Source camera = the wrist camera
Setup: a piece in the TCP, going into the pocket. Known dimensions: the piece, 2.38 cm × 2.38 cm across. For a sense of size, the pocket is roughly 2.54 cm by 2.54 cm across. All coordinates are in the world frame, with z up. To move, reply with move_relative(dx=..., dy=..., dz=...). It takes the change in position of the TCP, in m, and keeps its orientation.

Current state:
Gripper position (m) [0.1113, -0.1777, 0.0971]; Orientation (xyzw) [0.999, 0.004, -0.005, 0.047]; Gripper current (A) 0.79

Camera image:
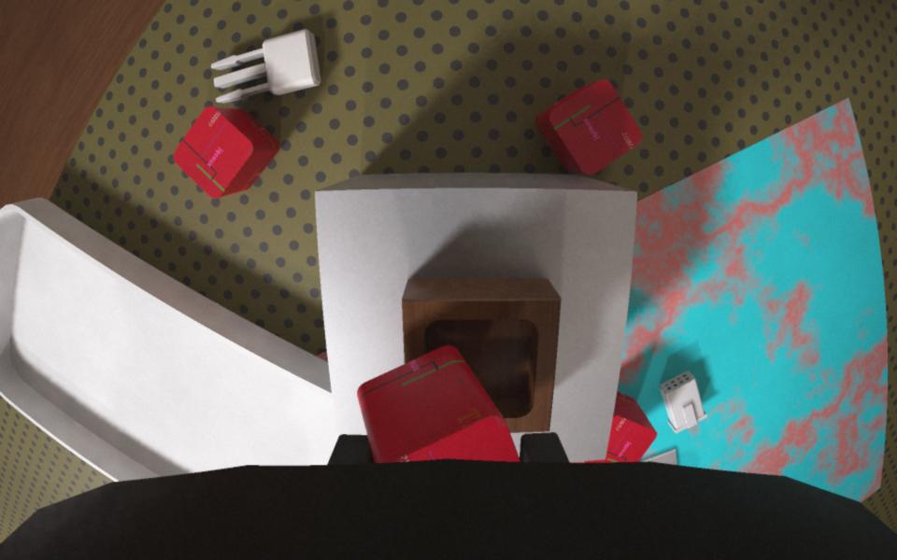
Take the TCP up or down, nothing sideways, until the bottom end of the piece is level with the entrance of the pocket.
move_relative(dx=0.0000, dy=0.0000, dz=-0.0049)
